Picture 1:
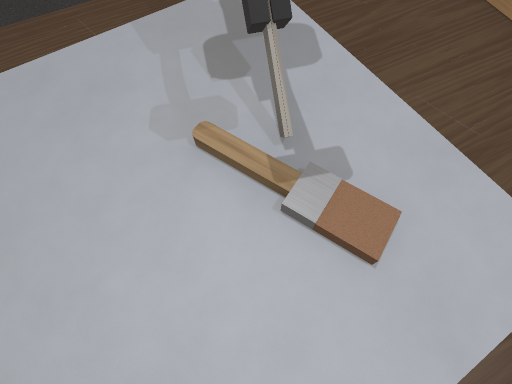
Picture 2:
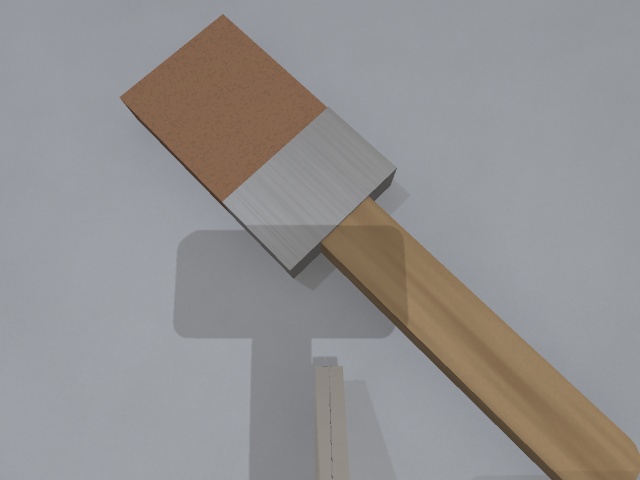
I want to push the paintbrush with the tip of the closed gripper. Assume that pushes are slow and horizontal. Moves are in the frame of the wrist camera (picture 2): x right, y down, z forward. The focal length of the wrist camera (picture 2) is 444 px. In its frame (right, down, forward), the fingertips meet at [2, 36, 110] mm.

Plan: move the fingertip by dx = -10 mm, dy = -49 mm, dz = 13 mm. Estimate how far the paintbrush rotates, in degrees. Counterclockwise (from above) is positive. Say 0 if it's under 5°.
-9

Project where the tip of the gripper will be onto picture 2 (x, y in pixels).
[293, 193]

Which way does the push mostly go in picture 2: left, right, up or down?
up
